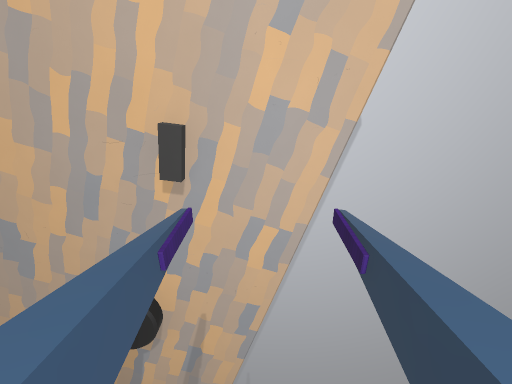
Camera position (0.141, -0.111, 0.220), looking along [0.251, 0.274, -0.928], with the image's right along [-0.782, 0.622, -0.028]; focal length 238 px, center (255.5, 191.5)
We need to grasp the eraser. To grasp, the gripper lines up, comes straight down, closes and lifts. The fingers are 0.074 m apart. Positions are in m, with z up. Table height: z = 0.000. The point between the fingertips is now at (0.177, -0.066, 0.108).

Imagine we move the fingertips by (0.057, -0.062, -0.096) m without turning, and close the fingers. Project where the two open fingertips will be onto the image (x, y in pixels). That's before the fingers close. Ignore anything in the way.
(128, 151) and (210, 151)

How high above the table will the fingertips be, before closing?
0.012 m

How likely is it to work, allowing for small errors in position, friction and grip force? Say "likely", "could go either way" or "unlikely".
could go either way

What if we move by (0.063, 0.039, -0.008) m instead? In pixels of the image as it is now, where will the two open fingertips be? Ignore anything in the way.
(169, 301) and (280, 303)

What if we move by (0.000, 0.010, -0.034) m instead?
(216, 201) and (326, 202)
